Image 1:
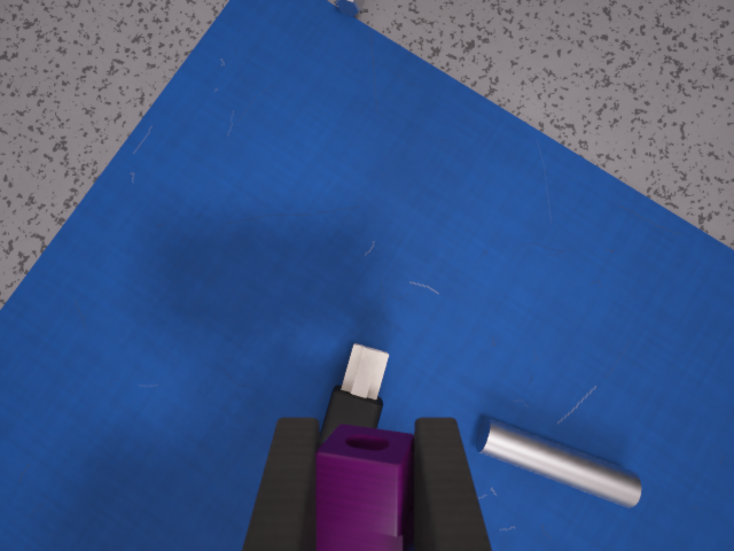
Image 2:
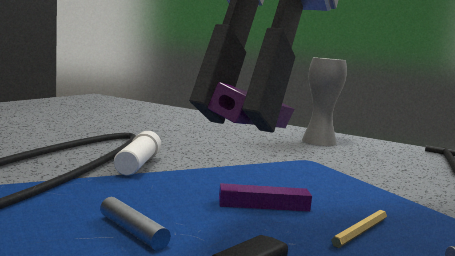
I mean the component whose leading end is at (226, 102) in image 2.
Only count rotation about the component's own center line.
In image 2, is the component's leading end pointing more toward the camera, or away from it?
toward
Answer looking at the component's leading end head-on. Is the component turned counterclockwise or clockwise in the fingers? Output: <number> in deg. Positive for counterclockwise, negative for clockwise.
-17
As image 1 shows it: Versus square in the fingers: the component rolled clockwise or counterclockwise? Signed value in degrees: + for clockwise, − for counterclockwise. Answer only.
17
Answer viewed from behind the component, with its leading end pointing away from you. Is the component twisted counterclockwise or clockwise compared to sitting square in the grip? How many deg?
17° counterclockwise
